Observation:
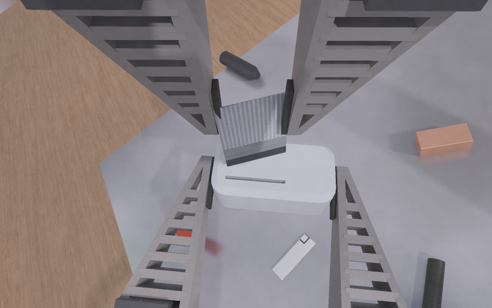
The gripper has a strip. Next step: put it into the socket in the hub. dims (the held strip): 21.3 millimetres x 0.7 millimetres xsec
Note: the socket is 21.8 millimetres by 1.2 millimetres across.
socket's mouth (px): (255,179)
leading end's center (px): (256,158)
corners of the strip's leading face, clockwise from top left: (227,165), (284,150), (285,152), (227,166)
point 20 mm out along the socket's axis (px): (255,152)
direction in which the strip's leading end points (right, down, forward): [0.07, 0.55, 0.83]
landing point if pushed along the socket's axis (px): (256,167)
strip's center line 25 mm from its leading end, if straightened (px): (257,117)
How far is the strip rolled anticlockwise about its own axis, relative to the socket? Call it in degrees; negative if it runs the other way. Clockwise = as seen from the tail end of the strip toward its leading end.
+19.3
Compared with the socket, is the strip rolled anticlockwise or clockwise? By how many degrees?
anticlockwise, 19.3 deg
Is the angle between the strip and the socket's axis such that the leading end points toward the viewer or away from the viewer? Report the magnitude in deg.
toward, 4.4 deg
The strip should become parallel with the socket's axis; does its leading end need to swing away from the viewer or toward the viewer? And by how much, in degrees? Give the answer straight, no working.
away, 4.4 deg
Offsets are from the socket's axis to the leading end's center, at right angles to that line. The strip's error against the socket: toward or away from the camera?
Away
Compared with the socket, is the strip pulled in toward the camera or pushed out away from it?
Pushed out
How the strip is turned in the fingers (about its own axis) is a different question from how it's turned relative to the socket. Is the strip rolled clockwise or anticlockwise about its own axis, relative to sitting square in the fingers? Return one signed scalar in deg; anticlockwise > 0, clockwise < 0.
+14.4
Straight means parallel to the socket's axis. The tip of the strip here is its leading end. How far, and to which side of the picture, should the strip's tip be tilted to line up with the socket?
4.1° to the left
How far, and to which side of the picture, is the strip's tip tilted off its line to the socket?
4.1° to the right
